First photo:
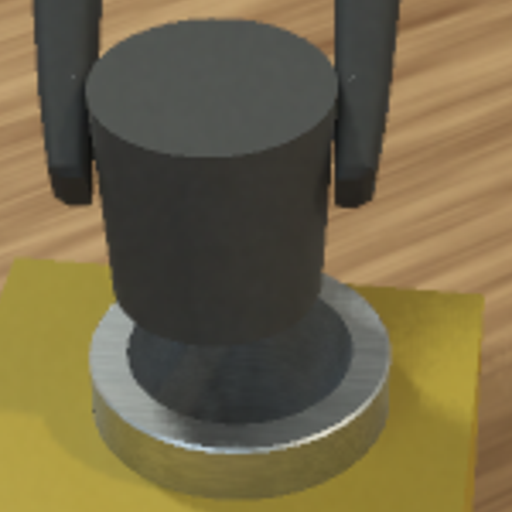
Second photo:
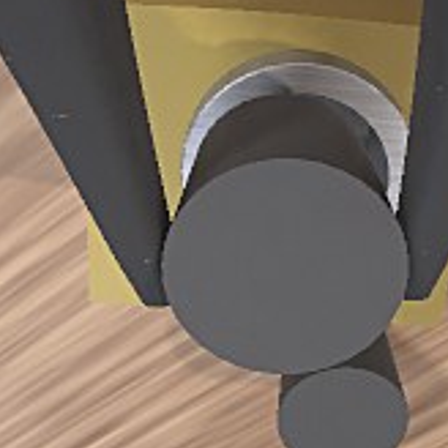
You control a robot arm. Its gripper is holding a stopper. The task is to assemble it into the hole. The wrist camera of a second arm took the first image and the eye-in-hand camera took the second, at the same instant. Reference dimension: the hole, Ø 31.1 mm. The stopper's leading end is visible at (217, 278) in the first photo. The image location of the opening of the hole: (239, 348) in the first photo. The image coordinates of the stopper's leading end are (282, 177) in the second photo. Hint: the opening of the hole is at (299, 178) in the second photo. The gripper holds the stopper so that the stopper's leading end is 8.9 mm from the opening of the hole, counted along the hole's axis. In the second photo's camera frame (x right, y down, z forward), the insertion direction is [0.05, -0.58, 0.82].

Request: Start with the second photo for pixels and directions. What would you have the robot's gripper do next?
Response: Shift the stopper 3 mm right and 4 mm away from the camera. Then push it straight in.
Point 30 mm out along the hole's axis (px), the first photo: (235, 170)
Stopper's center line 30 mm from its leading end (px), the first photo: (212, 96)
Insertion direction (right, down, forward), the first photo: [0.02, 0.82, 0.57]
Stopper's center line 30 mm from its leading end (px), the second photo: (285, 267)
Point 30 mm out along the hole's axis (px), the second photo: (306, 261)
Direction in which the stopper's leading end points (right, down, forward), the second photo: [0.05, -0.58, 0.82]
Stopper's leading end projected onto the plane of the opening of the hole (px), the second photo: (281, 157)
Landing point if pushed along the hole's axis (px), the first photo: (218, 329)

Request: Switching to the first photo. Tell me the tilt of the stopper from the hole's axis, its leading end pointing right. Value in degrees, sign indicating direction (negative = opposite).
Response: 0

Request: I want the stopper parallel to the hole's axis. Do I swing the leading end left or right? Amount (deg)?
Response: 0 degrees

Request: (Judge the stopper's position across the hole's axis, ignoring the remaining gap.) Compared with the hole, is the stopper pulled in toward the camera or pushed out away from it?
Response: Pushed out

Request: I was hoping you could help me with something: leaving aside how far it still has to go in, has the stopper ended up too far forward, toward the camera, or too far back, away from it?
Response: back

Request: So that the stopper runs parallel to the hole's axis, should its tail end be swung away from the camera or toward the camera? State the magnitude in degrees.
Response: 0 degrees
